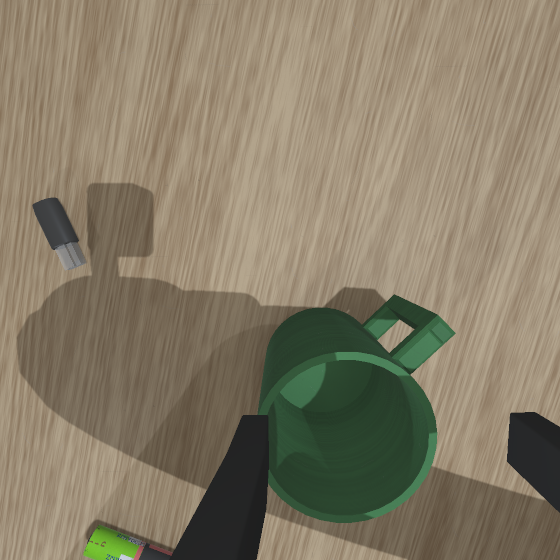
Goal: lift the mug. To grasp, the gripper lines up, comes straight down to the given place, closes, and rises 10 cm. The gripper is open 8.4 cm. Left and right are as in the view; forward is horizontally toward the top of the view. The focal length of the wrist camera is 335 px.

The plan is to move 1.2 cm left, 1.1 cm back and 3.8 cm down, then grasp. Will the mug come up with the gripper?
Yes.
